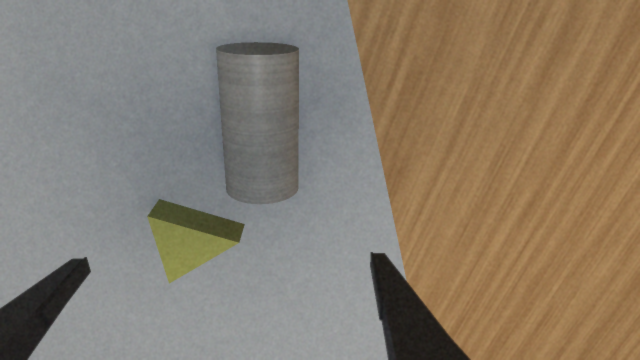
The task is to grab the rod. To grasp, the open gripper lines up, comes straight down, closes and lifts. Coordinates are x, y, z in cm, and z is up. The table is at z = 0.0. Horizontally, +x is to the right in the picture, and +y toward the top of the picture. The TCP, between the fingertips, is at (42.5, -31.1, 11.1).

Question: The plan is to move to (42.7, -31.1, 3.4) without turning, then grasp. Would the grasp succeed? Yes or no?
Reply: No

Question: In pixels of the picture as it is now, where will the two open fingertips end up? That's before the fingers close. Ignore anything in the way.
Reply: (166, 169) and (357, 165)

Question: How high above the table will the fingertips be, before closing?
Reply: 3.4 cm
